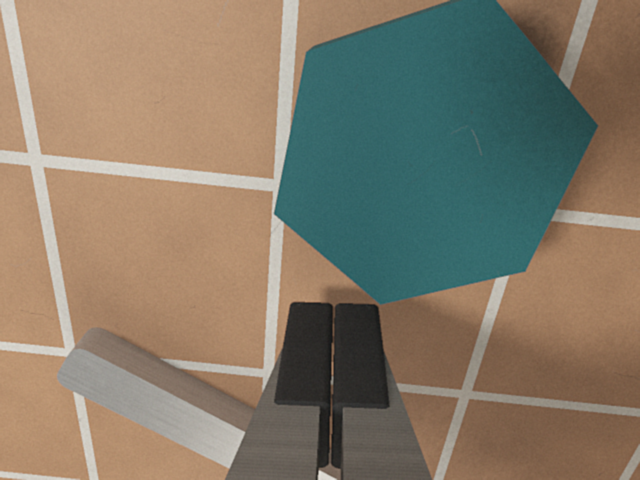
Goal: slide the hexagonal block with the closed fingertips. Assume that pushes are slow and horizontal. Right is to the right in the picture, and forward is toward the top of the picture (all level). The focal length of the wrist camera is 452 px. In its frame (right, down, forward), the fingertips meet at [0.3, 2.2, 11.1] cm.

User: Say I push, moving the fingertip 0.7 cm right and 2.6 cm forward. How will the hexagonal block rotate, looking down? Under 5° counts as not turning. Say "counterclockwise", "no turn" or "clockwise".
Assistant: no turn

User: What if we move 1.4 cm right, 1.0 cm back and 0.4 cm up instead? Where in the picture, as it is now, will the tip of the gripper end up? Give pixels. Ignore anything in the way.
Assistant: [390, 376]

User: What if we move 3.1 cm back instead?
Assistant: [332, 422]

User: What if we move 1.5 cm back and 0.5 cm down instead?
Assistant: [333, 366]

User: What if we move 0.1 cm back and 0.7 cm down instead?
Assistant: [333, 320]

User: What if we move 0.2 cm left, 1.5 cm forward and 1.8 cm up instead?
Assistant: [324, 325]
